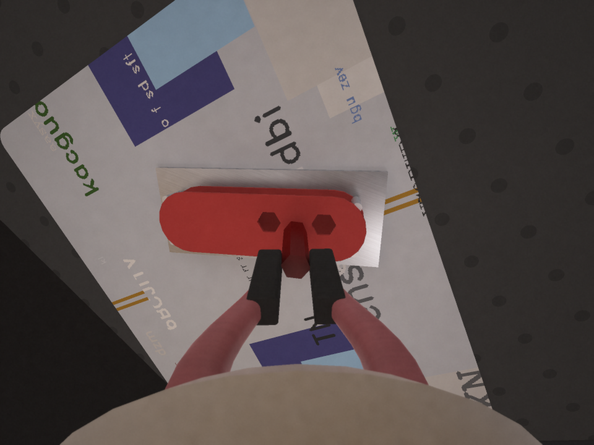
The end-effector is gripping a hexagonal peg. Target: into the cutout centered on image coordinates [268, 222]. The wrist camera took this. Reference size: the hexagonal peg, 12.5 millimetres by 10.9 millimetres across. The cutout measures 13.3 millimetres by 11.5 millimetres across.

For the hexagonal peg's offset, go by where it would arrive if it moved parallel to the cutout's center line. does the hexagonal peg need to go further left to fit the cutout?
yes
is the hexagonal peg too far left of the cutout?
no
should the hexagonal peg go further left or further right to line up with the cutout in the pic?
further left
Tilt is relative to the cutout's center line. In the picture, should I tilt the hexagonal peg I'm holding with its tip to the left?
No
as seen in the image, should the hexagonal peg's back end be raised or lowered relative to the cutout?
it should be raised.
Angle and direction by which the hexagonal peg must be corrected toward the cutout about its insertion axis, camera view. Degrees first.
8.8° counterclockwise
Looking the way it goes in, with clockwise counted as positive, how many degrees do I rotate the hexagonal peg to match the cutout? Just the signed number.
-8.8
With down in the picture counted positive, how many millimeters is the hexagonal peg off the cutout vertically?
3.7 mm
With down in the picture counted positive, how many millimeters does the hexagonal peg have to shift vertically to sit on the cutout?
-3.7 mm
